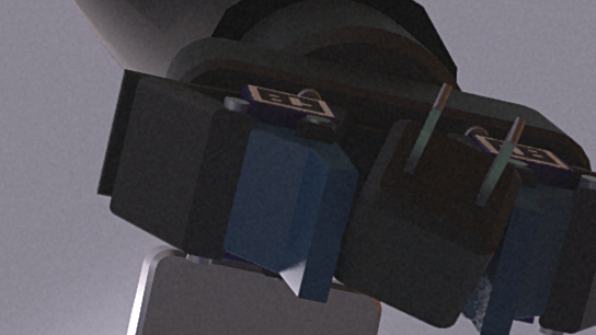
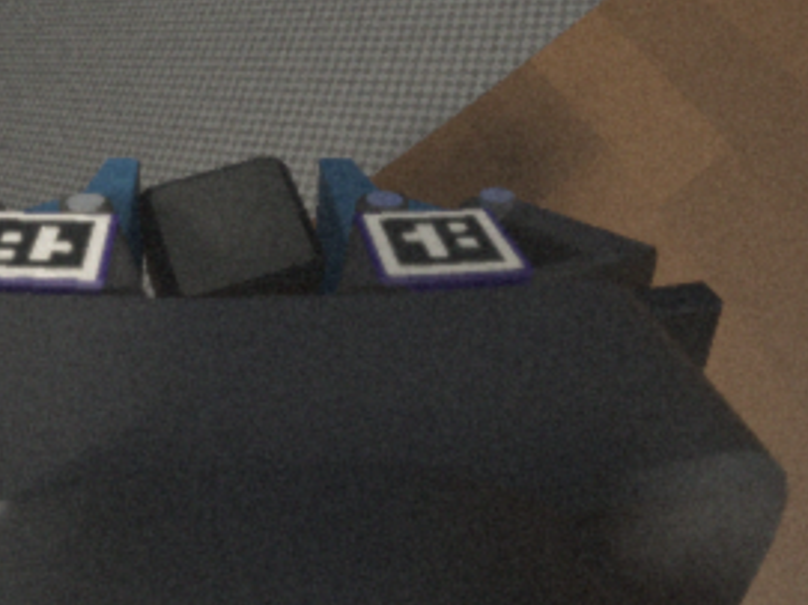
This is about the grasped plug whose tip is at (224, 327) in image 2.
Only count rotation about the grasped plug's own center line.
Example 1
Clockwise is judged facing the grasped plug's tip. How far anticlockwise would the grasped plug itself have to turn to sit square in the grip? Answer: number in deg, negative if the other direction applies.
17
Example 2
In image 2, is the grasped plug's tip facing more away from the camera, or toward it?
Away
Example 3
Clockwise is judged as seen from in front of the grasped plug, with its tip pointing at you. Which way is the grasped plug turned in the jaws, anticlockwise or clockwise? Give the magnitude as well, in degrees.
Clockwise, 17 degrees
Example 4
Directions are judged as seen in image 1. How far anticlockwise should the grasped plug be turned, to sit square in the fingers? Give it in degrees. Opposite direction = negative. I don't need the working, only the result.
17
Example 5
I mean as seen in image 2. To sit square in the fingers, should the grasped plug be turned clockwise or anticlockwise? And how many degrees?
Clockwise, 17 degrees
